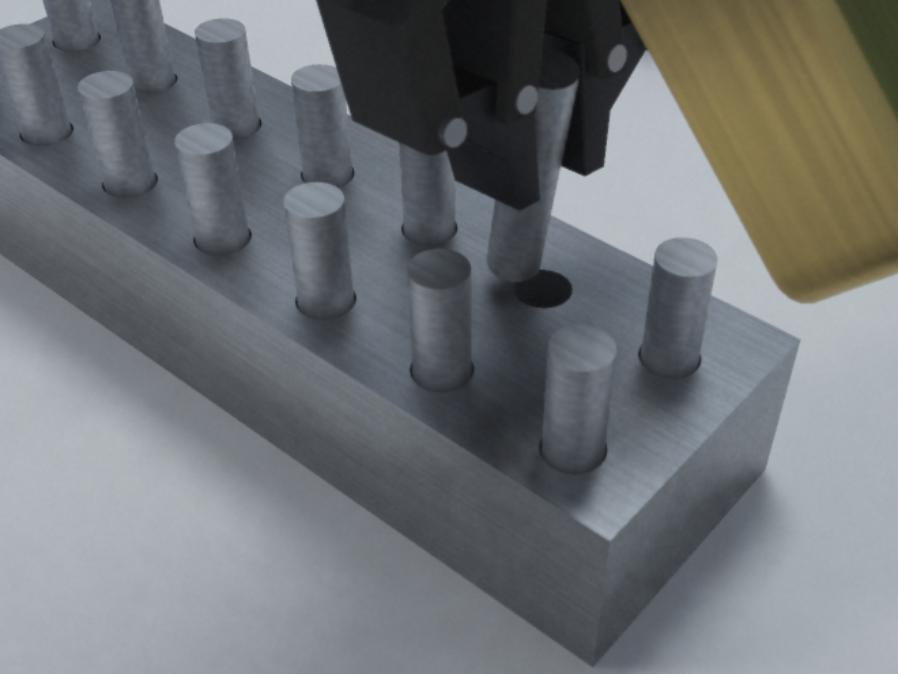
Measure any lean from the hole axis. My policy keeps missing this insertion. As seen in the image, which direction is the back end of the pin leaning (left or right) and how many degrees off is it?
Right, 6 degrees
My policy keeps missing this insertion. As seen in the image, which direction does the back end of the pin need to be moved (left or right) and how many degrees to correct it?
Left, 6 degrees
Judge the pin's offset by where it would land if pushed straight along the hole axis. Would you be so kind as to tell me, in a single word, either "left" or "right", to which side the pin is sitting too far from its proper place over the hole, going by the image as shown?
left
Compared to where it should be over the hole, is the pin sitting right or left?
left
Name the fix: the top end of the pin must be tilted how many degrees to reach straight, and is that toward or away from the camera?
7 degrees away from the camera
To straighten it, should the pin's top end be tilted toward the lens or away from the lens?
Away from the lens, 7 degrees.
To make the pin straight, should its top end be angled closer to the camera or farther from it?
It should be angled farther from the camera.
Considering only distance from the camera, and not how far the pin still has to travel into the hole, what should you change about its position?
Move it closer to the camera
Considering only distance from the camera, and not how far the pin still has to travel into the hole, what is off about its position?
It is too far from the camera
